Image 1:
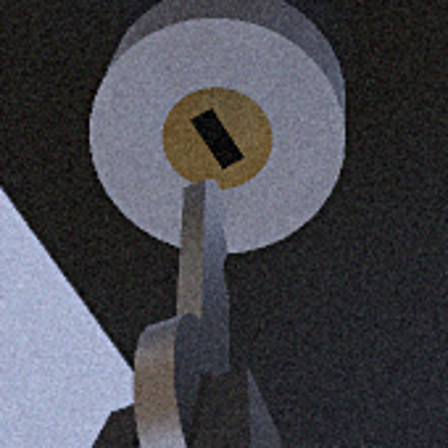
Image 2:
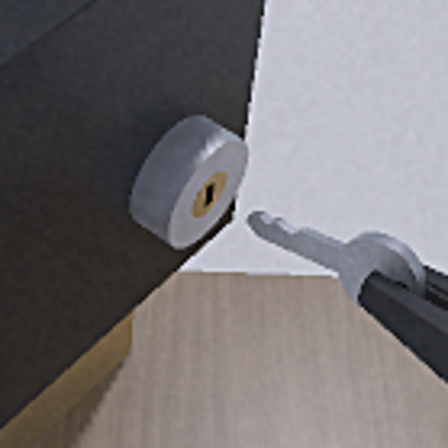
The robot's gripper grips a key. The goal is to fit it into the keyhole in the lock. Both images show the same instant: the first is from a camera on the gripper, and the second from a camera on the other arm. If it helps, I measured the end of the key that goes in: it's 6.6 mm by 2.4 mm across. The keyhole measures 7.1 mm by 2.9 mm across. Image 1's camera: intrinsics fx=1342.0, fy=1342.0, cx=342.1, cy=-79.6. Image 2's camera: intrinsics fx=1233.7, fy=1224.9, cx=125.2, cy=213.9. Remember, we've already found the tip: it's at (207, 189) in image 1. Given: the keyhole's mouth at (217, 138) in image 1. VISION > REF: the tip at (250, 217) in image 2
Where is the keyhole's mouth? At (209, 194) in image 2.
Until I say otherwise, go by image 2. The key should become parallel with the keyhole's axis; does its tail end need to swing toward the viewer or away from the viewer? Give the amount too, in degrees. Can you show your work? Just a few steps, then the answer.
If it were straight, the key would be seen about 70° from end-on
It's seen about 63° from end-on
Its tail end leans 70 - 63 = 7° toward the viewer, so its tip points away from the viewer
Answer: away, 7°
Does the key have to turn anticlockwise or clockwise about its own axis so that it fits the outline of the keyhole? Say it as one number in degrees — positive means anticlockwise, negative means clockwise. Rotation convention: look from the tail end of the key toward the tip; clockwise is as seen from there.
9
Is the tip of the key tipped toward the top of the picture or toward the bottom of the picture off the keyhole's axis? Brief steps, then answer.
Tip at (250, 217)
30 mm back along its center line: (366, 269)
If it were straight, that would be at (362, 289)
The difference has a component of 19.3 px toward the top of the picture
At about 4.71 px/mm, that's 19.3 / 4.71 = 4.1 mm
Its tail end leans asin(4.1 / 30) = 8° that way, so its tip points toward the bottom of the picture
Answer: down
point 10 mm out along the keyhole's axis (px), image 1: (209, 178)
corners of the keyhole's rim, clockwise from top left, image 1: (189, 119), (211, 107), (244, 157), (222, 169)
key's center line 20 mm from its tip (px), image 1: (203, 322)
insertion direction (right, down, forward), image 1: [0.00, -0.26, 0.96]
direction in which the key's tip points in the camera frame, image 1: [-0.07, -0.43, 0.90]
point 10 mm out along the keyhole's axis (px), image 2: (244, 216)
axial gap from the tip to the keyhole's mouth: 11.4 mm
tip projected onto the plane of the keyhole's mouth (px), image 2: (210, 191)
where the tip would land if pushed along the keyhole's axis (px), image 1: (217, 143)
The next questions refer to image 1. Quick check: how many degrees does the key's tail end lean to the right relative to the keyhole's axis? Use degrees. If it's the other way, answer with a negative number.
6
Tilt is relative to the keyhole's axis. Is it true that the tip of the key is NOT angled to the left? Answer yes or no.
no
